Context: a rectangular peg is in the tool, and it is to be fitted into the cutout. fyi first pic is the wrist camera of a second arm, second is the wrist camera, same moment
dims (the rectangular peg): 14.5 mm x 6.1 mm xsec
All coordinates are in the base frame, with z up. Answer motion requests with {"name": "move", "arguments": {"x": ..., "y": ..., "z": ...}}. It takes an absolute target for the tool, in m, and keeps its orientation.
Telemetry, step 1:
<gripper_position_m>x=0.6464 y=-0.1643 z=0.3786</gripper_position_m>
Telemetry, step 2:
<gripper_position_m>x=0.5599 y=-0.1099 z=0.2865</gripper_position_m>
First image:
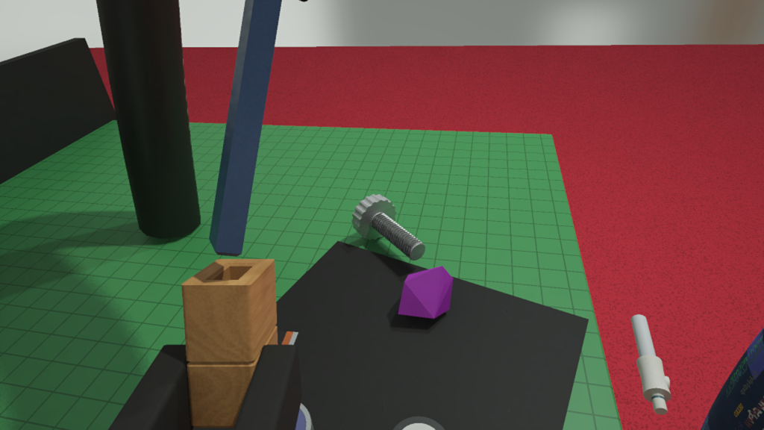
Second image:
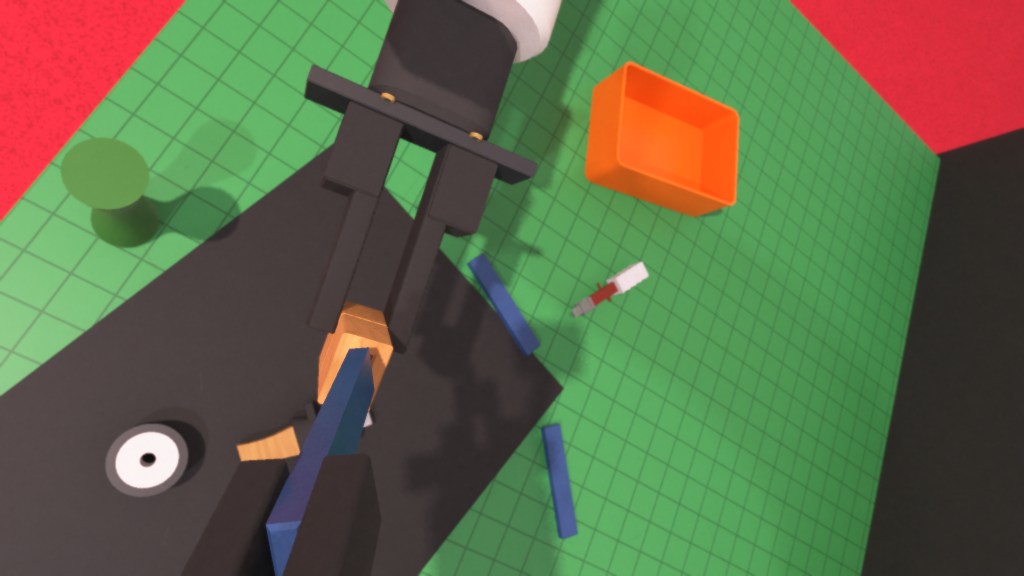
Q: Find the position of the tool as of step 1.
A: x=0.6464 y=-0.1643 z=0.3786
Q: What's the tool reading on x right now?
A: 0.5599 m
